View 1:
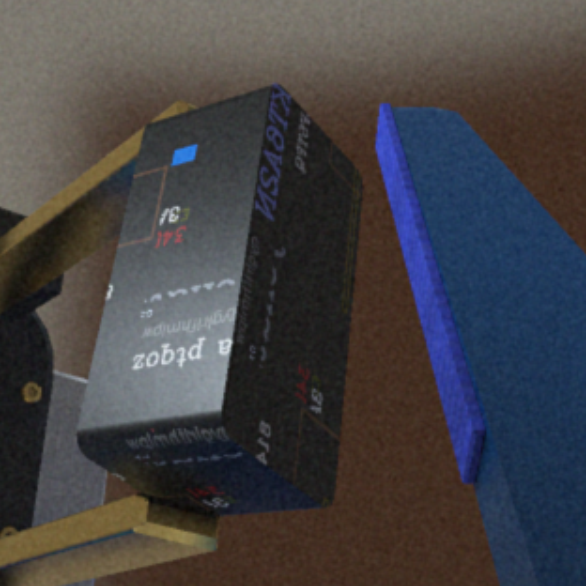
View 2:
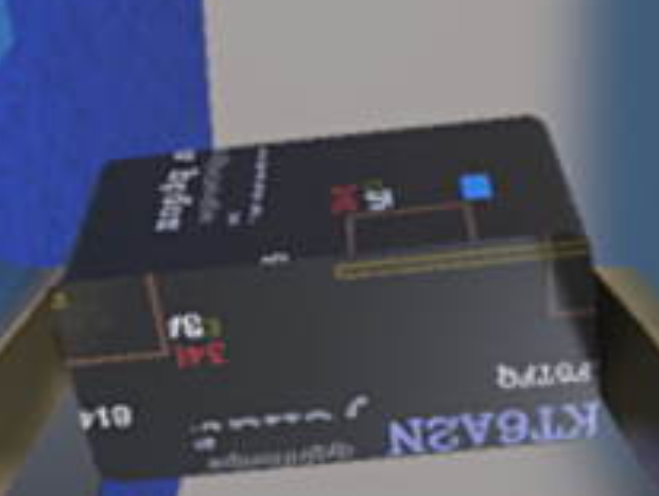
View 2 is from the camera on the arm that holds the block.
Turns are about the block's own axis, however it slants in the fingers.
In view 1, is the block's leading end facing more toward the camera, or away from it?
toward
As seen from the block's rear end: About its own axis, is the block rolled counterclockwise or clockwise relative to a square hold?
counterclockwise
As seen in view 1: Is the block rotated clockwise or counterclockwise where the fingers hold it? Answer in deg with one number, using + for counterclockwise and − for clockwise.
-7.0
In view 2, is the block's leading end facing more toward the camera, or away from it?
away
